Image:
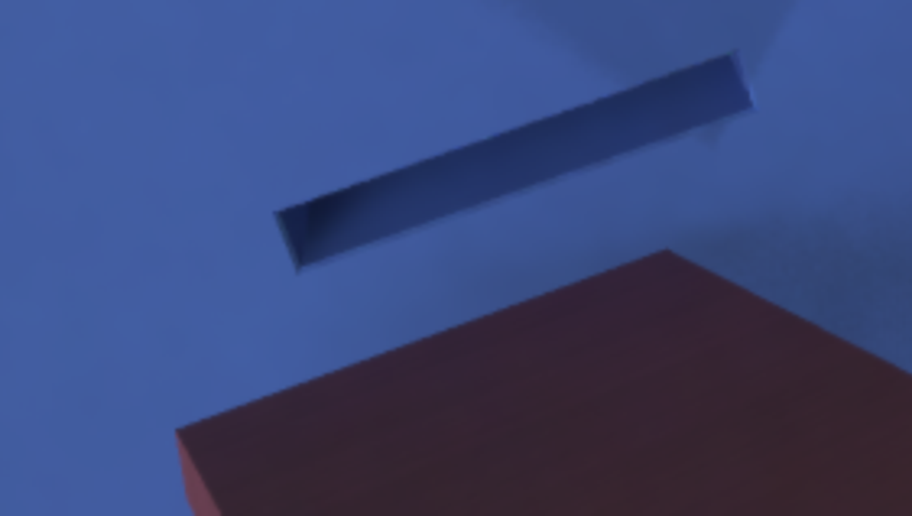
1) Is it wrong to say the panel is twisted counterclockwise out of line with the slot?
Yes
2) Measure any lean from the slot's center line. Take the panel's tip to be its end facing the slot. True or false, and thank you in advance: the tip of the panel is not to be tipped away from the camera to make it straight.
True
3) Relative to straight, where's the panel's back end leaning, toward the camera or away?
It's leaning toward the camera.
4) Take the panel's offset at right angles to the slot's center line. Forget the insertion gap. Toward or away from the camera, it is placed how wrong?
Too far away from the camera
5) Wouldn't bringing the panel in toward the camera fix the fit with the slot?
Yes
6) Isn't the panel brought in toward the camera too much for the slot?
No
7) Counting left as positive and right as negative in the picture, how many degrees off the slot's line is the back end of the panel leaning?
-20°
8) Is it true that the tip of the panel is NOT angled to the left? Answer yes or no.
no
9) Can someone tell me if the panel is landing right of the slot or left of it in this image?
It's landing left of it.
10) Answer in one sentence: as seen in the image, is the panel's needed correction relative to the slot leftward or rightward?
Its needed correction is rightward.
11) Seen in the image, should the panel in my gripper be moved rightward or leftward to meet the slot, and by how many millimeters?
Rightward, 9.0 mm
